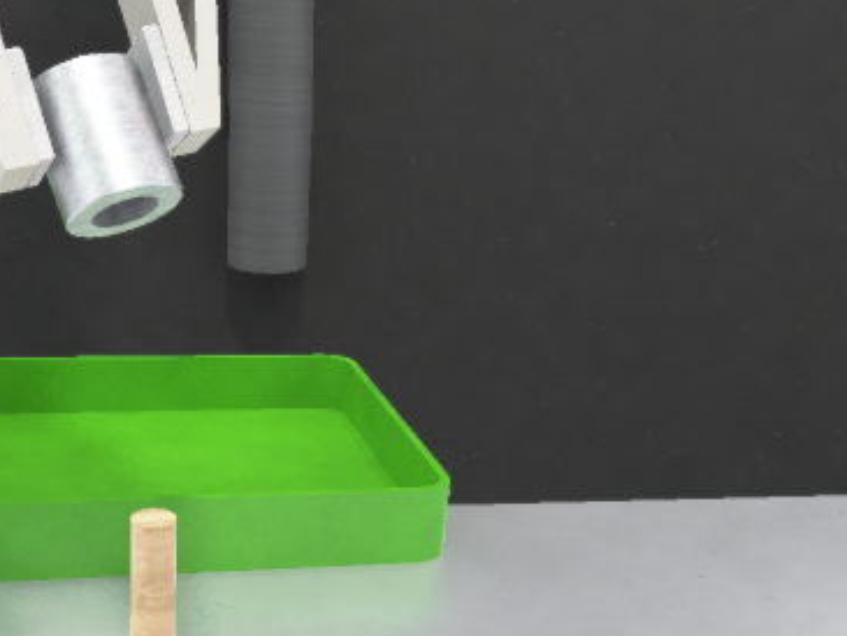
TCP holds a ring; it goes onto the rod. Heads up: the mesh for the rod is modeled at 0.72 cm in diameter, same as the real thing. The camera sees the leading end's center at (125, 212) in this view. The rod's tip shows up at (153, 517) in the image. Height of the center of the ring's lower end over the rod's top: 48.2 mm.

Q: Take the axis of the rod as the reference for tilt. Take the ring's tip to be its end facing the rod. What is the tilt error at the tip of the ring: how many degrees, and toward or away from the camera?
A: 30° toward the camera

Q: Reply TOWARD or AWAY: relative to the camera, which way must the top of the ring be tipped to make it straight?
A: TOWARD

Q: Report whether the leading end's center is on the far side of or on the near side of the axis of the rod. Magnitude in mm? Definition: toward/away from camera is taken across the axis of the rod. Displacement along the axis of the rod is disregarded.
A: near side, 3 mm

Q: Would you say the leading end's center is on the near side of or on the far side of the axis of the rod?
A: near side

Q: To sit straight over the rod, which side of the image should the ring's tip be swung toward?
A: Left

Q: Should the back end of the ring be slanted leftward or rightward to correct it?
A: It should be slanted rightward.

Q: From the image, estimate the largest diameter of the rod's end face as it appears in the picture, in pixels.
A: 46 px

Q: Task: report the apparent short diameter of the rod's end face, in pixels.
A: 19 px

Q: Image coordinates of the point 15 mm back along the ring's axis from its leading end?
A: (90, 114)

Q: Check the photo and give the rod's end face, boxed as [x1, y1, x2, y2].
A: [130, 508, 176, 527]

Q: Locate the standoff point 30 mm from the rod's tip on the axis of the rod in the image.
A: (155, 332)

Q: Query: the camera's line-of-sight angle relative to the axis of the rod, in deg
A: 66°

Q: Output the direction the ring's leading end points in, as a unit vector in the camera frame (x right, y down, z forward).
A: [0.34, 0.94, -0.08]

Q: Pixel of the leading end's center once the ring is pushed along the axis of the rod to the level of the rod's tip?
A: (125, 525)

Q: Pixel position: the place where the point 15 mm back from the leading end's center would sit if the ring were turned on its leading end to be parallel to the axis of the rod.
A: (125, 101)
